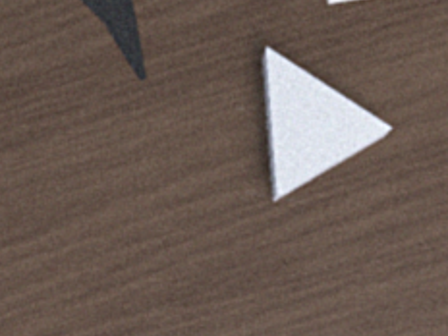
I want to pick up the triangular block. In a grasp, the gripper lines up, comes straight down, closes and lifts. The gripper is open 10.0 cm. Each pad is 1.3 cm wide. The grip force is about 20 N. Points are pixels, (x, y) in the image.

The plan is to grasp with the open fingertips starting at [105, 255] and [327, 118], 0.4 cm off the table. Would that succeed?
No.
